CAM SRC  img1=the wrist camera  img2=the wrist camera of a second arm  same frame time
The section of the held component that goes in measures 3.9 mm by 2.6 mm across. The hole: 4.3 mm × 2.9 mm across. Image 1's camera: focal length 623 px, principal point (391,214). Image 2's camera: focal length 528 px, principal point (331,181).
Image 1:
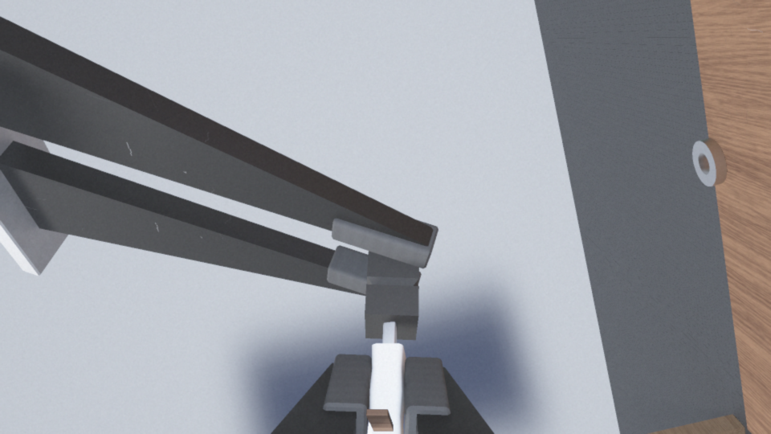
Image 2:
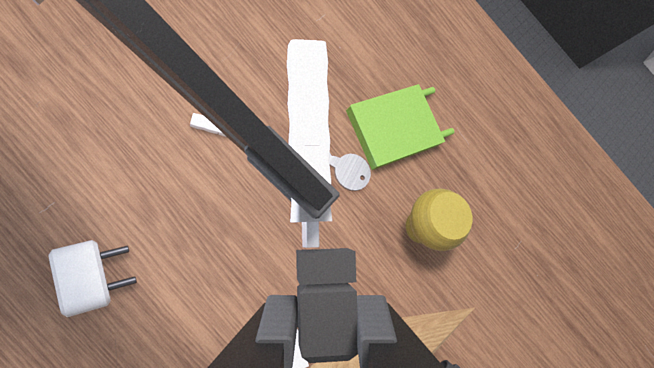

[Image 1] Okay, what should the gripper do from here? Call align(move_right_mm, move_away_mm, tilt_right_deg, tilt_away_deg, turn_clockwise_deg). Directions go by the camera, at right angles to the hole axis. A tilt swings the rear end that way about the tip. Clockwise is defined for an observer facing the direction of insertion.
align(0.2, 2.9, 0, 0, 7)
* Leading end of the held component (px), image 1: (390,325)
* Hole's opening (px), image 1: (391,327)
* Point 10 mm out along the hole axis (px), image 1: (389,373)
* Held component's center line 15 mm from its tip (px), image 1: (387,397)
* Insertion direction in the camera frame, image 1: [0.03, -0.82, 0.57]
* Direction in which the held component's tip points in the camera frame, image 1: [0.03, -0.82, 0.57]
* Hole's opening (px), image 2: (324,250)
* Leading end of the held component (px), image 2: (311,247)
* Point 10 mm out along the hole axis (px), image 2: (323,206)
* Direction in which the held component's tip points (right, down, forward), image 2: [0.03, 1.00, -0.06]
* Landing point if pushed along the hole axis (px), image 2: (311,251)
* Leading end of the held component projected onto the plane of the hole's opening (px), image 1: (390,321)
